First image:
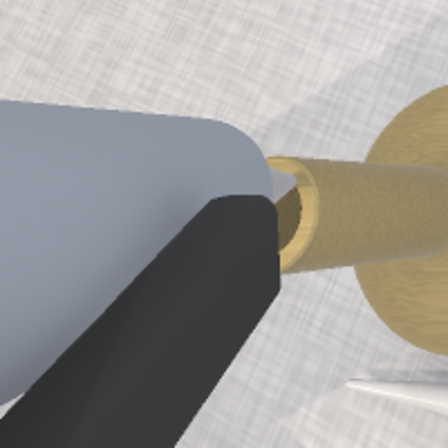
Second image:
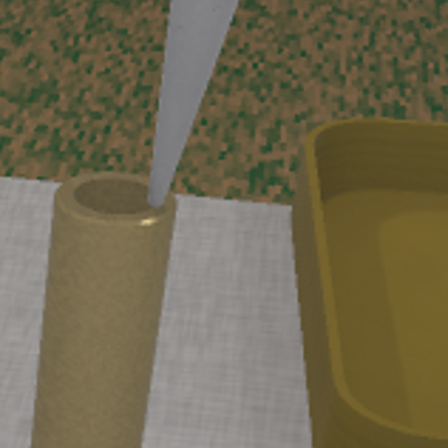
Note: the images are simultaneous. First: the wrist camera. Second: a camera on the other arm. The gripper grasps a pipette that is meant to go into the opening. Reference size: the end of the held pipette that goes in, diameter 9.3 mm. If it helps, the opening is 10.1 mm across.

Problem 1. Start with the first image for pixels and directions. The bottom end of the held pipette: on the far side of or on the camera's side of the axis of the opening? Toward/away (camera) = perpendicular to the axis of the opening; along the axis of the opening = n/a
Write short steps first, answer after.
The first image: leading end at [289, 181], opening at [267, 215]
The second image: leading end at [155, 200], opening at [115, 196]
Let g be the gap along the axis, d the offset away from the first image's camera, and s the offset downward in the first image
s ≈ -4.1 mm
In the first image it looks -2.1 mm out along the axis: 0.58 g + 0.81 d + 0.02 s = -2.1
In the second image it looks -0.2 mm out along the axis: 0.92 g + 0.38 d - 0.11 s = -0.2
Solving: g = 0.5 mm, d = -2.8 mm
Final answer: camera's side

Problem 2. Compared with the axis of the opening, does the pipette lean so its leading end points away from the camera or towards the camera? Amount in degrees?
25 degrees away

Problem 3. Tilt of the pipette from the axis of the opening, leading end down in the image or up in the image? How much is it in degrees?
3 degrees up

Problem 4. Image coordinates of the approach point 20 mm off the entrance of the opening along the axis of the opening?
[152, 218]

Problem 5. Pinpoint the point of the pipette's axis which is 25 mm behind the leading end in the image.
[243, 191]

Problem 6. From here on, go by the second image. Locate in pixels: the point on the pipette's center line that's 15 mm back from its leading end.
[179, 103]

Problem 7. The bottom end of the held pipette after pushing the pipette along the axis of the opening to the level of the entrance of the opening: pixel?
[155, 204]

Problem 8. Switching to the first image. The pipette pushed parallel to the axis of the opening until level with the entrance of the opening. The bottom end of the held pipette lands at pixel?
[291, 181]

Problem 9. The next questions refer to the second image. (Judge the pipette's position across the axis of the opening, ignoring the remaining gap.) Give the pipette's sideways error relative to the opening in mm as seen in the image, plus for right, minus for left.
+4.7 mm

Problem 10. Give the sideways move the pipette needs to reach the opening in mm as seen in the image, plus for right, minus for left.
-4.7 mm
